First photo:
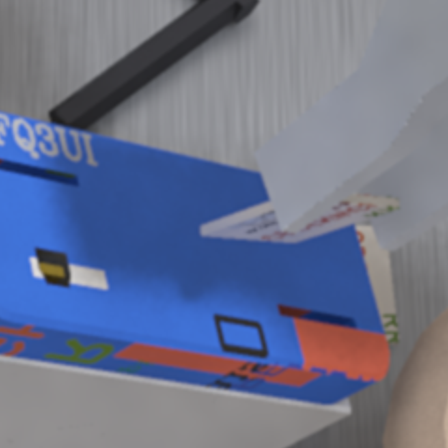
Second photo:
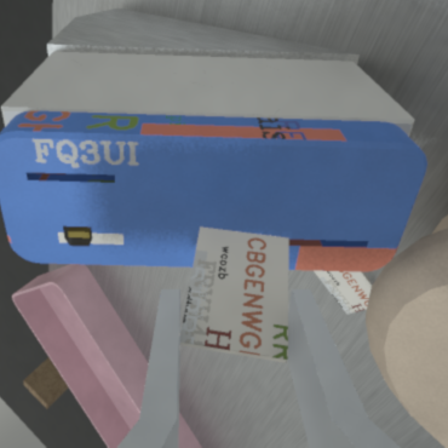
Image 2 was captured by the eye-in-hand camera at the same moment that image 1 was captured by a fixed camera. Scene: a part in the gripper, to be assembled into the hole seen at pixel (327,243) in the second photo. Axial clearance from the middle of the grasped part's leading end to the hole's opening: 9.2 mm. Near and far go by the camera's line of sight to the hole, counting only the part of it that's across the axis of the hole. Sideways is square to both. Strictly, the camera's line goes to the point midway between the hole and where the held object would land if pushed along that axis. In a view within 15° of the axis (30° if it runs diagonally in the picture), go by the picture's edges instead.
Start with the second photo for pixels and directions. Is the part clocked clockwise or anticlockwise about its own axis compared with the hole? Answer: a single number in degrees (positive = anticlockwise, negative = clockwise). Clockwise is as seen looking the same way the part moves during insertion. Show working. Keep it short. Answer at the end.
Across its leading end, its midline runs from (200, 228) to (288, 239)
Matched to the hole, that would run from (200, 227) to (287, 240)
So it's rolled about 2° anticlockwise
Final answer: 2
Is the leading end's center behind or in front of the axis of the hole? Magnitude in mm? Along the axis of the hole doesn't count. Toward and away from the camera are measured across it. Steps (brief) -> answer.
The second photo: leading end at (243, 234), hole at (327, 243)
The first photo: leading end at (247, 234), hole at (317, 316)
Let g be the gap along the axis, d the offset away from the second photo's camera, and s the offset to the right in the second photo
s ≈ -22.2 mm
In the second photo it looks -9.4 mm out along the axis: 0.7 g + 0.71 d + 0.08 s = -9.4
In the first photo it looks -21.6 mm across the axis (down is positive): 1.0 d + 0.08 s = -21.6
Solving: g = 9.2 mm, d = -19.8 mm
Final answer: In front, 19.8 mm
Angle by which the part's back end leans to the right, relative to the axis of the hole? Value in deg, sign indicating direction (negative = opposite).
-14
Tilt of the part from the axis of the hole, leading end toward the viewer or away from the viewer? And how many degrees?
Toward, 11 degrees
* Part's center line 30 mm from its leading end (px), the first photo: (345, 201)
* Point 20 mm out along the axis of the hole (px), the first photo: (389, 276)
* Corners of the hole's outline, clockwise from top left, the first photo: (276, 303), (354, 318), (357, 329), (279, 315)
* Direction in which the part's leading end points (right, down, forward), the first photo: [-0.46, 0.17, 0.87]
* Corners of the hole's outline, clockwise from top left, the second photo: (288, 238), (368, 241), (366, 247), (286, 245)
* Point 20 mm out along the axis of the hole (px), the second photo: (348, 294)
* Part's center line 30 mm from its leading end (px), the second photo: (233, 343)
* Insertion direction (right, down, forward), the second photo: [0.01, -0.50, 0.86]
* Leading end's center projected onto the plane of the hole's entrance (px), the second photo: (240, 213)
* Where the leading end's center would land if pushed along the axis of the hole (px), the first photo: (215, 254)
